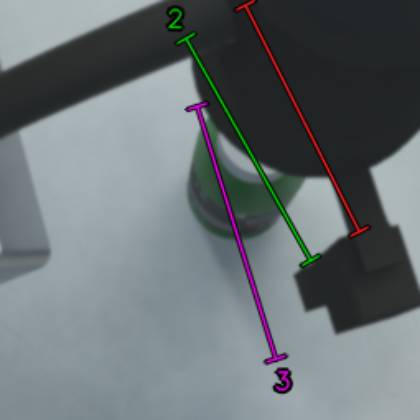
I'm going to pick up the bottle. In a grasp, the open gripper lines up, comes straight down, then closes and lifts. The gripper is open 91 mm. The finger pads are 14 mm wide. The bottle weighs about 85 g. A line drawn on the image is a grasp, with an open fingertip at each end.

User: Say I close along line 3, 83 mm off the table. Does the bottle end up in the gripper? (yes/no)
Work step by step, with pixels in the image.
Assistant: Open fingertips: (197, 106) and (275, 359)
Way in: clear.
The fingers overlap it by 18 mm from their tips.
They only catch its edge, so the first finger pushes it aside.
Answer: no
